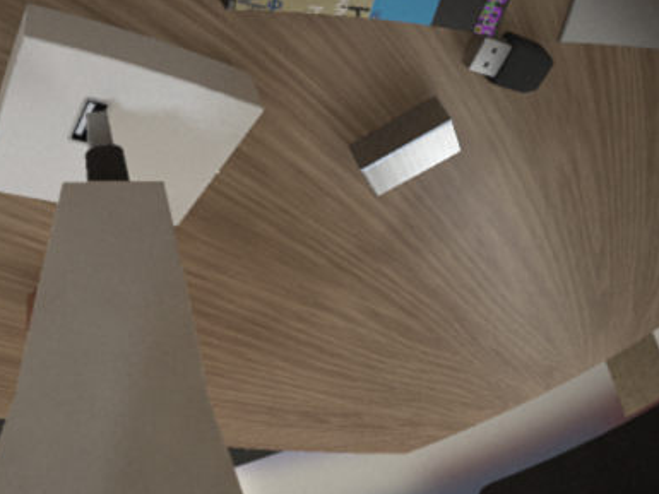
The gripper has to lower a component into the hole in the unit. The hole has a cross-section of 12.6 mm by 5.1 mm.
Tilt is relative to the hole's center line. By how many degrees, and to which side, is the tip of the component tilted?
4° to the left

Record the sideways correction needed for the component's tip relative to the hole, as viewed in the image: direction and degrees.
Right, 4°

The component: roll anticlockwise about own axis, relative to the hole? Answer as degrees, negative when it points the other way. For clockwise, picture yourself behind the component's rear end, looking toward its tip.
23

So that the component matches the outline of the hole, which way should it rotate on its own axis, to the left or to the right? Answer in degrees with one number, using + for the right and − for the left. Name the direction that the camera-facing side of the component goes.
23

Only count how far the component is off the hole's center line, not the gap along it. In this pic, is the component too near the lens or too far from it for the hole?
Too near

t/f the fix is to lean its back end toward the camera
true

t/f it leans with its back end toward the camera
false

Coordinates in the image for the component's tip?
[97, 131]

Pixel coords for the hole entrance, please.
[88, 122]

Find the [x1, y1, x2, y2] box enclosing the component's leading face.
[85, 110, 108, 151]

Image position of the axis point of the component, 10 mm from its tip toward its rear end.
[103, 165]

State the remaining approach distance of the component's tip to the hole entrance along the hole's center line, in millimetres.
8.4 mm

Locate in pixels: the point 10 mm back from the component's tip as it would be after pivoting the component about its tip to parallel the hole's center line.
[100, 163]

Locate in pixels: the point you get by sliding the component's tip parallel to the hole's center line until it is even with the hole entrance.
[95, 107]
